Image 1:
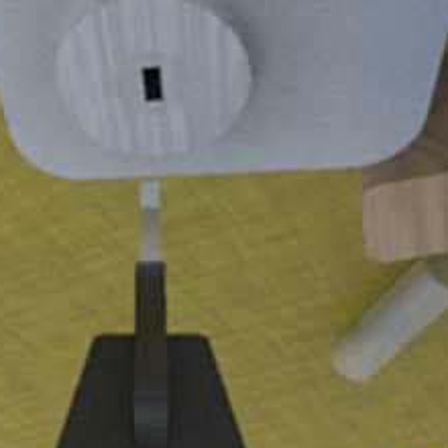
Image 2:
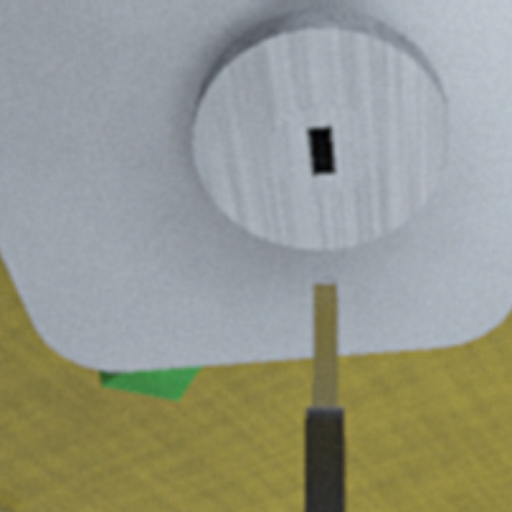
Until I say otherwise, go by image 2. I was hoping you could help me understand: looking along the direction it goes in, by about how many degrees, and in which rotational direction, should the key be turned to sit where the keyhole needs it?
4.9° counterclockwise

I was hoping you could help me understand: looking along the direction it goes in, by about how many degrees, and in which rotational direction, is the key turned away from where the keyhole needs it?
4.9° clockwise

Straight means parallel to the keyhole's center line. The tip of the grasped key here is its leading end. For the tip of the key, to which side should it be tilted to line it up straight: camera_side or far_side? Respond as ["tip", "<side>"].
["tip", "far_side"]

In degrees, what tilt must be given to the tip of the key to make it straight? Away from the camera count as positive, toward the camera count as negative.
+4.2°

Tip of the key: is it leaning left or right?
Right.
